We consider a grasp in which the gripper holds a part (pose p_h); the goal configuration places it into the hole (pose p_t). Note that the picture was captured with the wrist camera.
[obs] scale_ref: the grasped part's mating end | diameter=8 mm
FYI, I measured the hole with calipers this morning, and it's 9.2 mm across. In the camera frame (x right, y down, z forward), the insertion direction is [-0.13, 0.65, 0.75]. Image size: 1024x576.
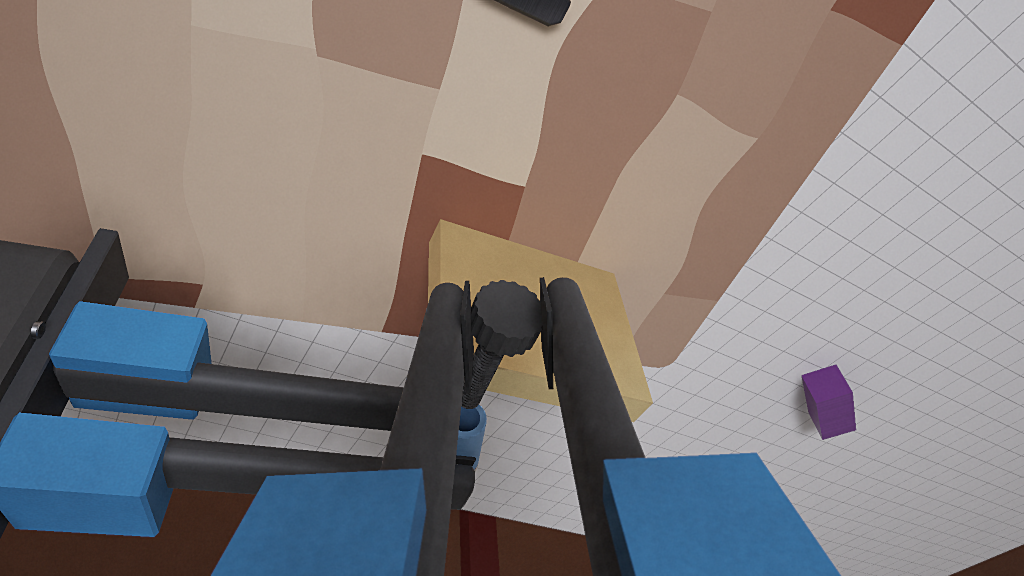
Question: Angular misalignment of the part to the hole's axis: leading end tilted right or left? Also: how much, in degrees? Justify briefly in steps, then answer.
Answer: Leading end at [467, 398]
30 mm back along its center line: [495, 341]
If it were straight, that would be at [476, 340]
The difference has a component of 19.1 px right
At about 3.7 px/mm, that's 19.1 / 3.7 = 5.2 mm
Its tail end leans asin(5.2 / 30) = 10° that way, so its leading end points left
=> 10° left

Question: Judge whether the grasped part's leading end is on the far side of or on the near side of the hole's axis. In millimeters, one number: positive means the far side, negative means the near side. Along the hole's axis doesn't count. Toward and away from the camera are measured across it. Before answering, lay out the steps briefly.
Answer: Leading end at [467, 398], hole at [464, 417]
Gap along the axis ≈ 1.7 mm
Pushed straight in, it lands at [467, 401]
Its miss has a component of 16.6 px to the far side
Scale that way ≈ 2.9 px/mm
Offset = 16.6 / 2.9 = 5.7 mm
=> +5.7

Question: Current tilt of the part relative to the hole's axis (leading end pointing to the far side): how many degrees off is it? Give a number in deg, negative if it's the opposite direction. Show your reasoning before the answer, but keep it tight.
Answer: Leading end at [467, 398]
30 mm back along its center line: [495, 341]
If it were straight, that would be at [476, 340]
The difference has a component of 2.9 px to the far side
At about 2.99 px/mm, that's 2.9 / 2.99 = 1.0 mm
Its tail end leans asin(1.0 / 30) = 2° that way, so its leading end points to the near side
=> -2

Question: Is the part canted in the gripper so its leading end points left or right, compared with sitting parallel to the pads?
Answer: Left

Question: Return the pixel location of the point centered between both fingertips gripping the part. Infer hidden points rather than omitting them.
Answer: [506, 314]

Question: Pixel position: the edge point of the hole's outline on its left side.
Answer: [449, 415]

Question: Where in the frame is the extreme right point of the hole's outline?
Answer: [480, 419]

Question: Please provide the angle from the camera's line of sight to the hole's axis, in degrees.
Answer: 29

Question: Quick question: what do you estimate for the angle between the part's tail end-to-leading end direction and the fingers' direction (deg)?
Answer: 62
